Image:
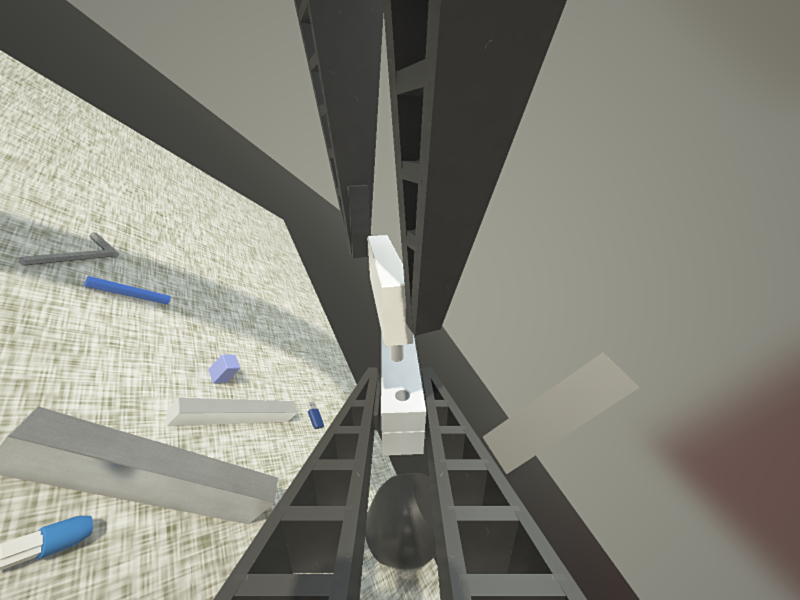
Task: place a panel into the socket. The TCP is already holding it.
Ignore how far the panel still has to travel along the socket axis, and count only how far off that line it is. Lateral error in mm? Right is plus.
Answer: -4.6 mm
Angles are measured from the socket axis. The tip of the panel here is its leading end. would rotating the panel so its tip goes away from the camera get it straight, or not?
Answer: yes
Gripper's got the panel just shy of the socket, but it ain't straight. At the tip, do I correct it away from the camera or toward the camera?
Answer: Away
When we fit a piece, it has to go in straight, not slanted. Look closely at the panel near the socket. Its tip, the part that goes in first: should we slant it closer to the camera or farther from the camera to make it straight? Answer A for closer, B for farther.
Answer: B
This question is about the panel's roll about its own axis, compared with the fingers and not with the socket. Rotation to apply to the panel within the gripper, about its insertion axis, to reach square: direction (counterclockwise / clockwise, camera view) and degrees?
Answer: counterclockwise, 13.6°
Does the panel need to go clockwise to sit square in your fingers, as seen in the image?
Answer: No
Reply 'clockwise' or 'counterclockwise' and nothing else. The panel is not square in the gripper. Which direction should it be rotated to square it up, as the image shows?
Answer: counterclockwise
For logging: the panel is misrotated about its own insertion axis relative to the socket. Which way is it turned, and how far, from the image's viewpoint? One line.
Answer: counterclockwise 6.6 degrees
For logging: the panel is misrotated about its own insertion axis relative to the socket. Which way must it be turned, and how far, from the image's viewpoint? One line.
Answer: clockwise 6.6 degrees
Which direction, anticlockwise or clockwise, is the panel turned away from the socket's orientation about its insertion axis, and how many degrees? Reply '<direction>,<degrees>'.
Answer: anticlockwise,6.6
